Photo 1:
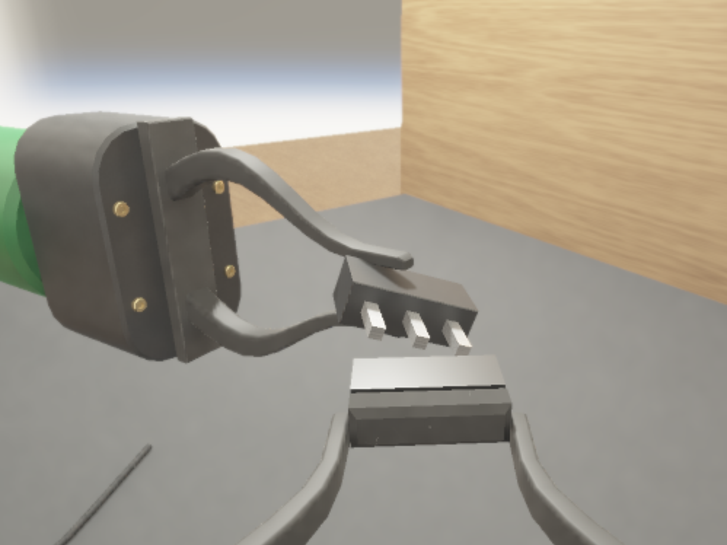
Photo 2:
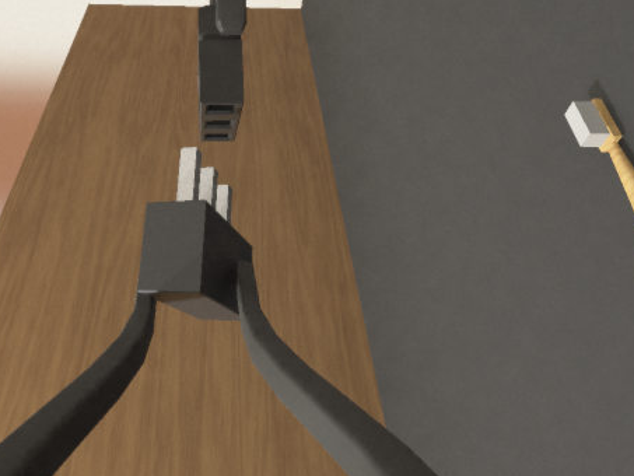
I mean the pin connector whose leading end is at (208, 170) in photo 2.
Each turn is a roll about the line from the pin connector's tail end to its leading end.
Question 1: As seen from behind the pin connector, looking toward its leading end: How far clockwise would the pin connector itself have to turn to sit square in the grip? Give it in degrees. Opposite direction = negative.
19
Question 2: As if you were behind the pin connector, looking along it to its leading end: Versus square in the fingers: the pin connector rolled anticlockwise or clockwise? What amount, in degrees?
Anticlockwise, 19 deg
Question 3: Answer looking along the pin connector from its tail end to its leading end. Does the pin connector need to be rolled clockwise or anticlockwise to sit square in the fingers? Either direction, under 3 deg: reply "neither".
Clockwise
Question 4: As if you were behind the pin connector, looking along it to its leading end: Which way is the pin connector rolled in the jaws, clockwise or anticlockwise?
Anticlockwise
